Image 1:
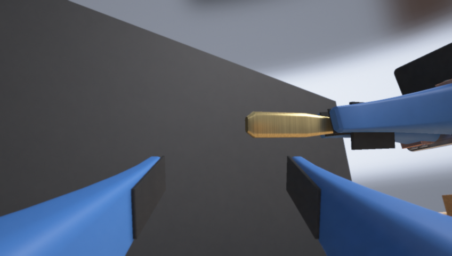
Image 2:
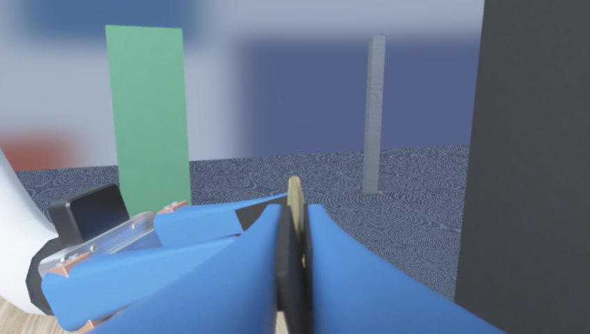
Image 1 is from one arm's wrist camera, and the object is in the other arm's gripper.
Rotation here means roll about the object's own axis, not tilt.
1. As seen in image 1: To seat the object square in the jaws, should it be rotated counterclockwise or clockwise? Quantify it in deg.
counterclockwise, 11.8°
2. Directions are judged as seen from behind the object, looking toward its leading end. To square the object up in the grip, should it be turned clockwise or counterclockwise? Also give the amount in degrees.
clockwise, 11.8°
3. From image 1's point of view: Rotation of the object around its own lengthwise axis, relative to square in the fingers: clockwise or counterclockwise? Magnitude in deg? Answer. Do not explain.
clockwise, 11.8°
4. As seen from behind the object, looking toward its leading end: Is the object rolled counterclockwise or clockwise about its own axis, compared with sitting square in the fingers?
counterclockwise
